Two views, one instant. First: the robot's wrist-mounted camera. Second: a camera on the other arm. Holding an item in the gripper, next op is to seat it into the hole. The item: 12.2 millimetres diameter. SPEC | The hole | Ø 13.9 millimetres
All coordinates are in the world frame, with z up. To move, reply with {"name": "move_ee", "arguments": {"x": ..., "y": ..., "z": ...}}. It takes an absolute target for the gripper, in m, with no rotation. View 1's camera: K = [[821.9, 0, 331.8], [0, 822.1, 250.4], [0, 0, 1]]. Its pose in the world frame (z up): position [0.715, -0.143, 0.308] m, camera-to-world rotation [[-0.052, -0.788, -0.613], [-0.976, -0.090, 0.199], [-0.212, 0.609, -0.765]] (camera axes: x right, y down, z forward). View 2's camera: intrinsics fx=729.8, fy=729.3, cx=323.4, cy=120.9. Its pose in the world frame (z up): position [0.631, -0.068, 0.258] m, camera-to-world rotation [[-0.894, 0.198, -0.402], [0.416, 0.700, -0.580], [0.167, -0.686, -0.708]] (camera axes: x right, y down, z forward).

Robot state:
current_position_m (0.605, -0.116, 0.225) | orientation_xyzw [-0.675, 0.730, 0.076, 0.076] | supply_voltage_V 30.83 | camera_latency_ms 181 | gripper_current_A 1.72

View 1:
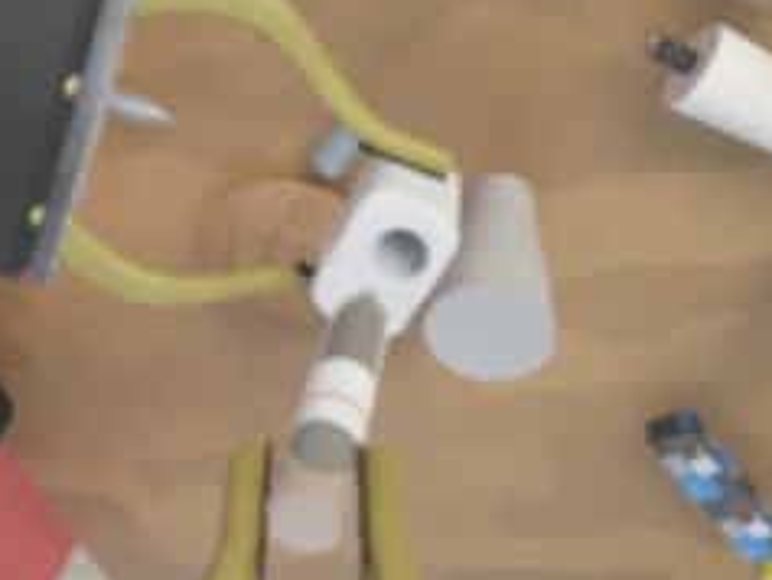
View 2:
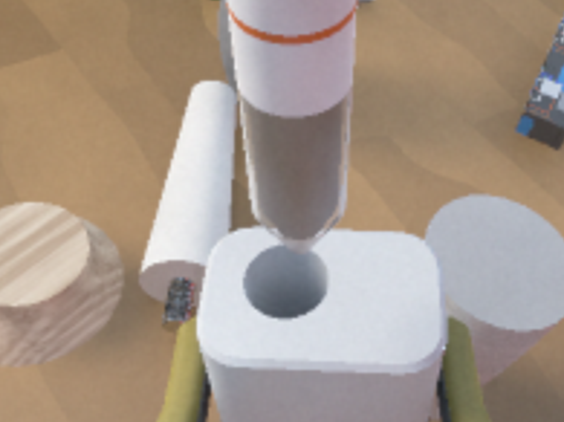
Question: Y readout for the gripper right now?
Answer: -0.116
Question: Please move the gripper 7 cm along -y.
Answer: {"name": "move_ee", "arguments": {"x": 0.605, "y": -0.186, "z": 0.225}}
